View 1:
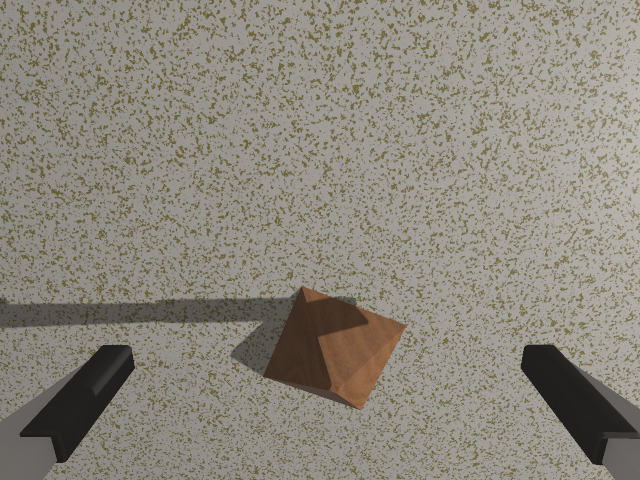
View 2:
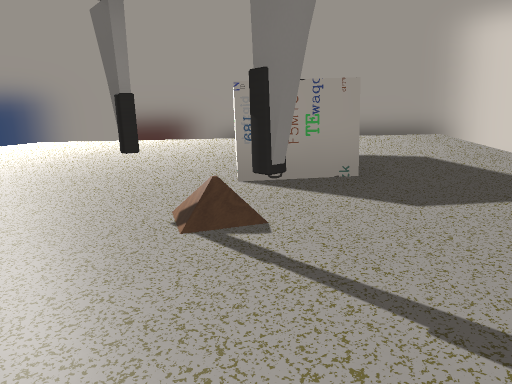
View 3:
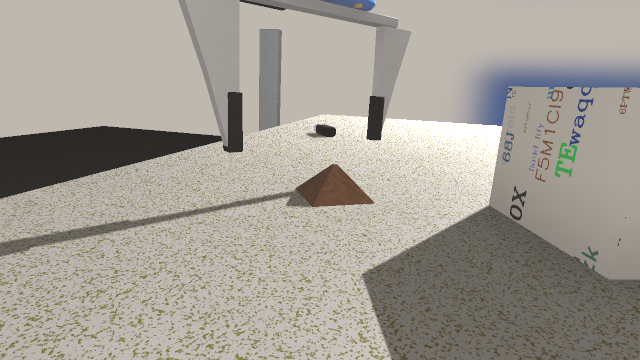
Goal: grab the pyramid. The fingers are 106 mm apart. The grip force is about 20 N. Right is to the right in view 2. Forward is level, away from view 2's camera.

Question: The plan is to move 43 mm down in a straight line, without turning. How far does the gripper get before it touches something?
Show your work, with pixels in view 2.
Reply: Path of the gripper's tip: (180, 159) to (188, 253)
Height above the table: 30 mm to -13 mm
After 31 mm, a finger hits the table at (132, 208).
Answer: About 31 mm
